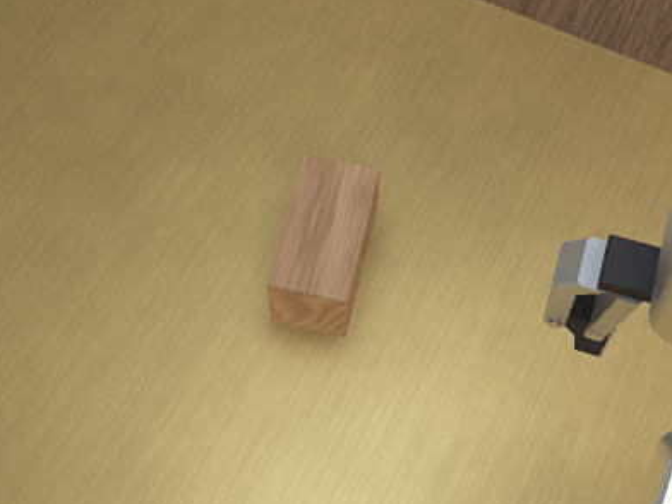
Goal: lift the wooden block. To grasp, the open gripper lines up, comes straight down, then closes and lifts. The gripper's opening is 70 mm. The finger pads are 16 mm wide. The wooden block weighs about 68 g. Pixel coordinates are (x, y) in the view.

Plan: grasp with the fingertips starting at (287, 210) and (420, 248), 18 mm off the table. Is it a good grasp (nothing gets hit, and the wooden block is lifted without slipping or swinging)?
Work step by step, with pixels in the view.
Way in: clear.
The fingers overlap it by 22 mm from their tips.
Width at the pads: 38 mm
Once gripped, the pads press on it head-on.
Weight: about 68 g
Center of mass: (325, 245), 14 mm horizontally from the middle of where it's gripped
The pads can hold that.
Answer: Yes.
